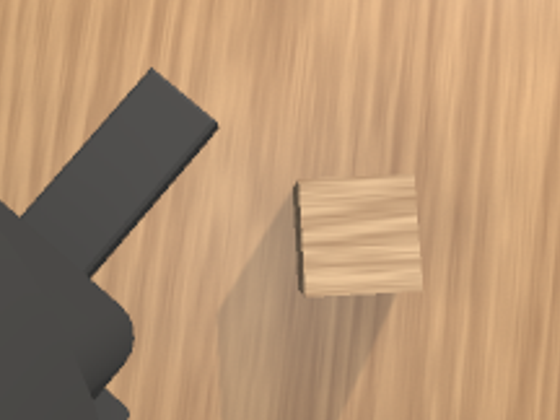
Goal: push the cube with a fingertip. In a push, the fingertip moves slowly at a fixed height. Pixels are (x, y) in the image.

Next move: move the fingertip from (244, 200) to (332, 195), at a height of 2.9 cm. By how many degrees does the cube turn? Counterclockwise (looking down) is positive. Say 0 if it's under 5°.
-31
